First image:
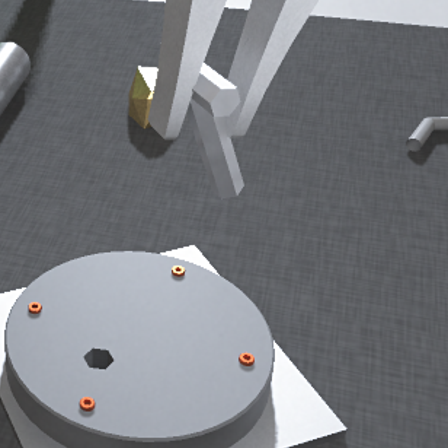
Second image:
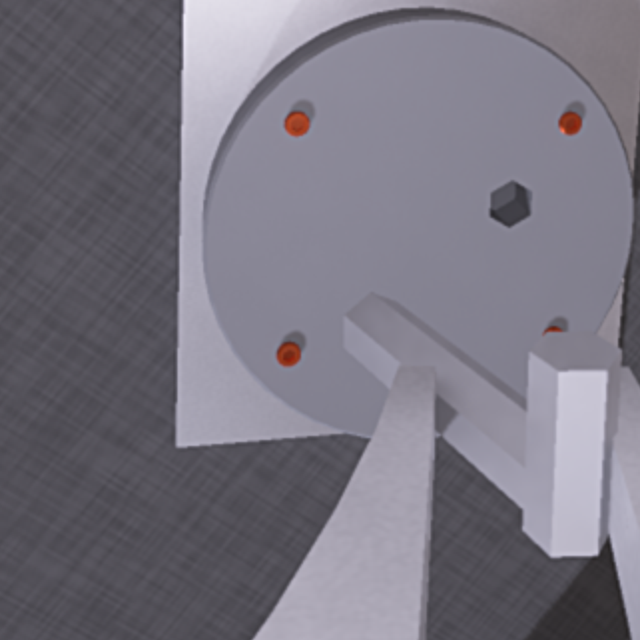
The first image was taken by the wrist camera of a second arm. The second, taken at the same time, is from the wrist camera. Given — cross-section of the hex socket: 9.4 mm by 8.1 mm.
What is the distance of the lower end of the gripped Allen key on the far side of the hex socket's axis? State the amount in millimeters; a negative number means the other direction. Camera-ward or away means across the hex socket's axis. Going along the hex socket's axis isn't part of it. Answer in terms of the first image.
14.2
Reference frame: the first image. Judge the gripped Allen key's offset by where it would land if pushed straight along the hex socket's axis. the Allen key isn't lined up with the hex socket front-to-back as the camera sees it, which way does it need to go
forward, toward the camera
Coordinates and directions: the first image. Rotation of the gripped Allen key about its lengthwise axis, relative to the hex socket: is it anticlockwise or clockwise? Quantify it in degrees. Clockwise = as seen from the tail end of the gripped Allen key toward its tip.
3° anticlockwise
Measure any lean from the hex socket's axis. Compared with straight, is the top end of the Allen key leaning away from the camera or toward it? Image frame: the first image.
Toward
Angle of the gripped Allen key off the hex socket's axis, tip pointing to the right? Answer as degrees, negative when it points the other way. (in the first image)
17
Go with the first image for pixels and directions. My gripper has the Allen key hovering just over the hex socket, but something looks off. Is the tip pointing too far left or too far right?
Too far right.
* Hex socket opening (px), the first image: [98, 358]
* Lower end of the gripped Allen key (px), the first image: [228, 189]
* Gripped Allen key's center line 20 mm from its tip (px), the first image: [212, 135]
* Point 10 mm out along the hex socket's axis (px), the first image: [99, 334]
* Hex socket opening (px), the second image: [511, 204]
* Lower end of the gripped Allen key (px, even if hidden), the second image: [368, 322]
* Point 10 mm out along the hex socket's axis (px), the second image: [527, 221]
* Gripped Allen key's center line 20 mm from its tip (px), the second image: [456, 394]
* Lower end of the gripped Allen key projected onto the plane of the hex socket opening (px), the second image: [319, 189]
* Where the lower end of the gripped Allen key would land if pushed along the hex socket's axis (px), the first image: [212, 337]
